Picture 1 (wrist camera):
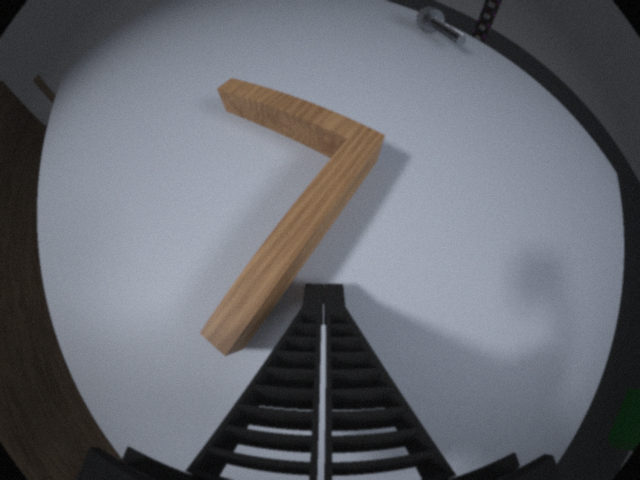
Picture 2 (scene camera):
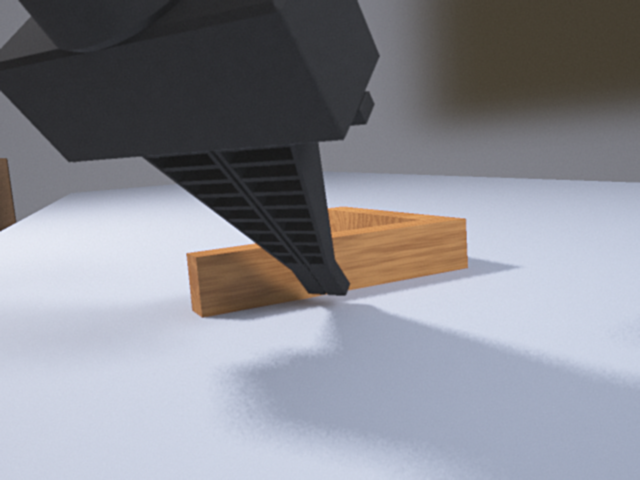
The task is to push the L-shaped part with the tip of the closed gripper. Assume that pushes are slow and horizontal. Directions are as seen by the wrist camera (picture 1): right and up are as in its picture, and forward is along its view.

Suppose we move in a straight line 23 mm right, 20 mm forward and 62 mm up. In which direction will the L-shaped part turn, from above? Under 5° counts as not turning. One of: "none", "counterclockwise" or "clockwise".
none

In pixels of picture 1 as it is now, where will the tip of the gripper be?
(360, 179)
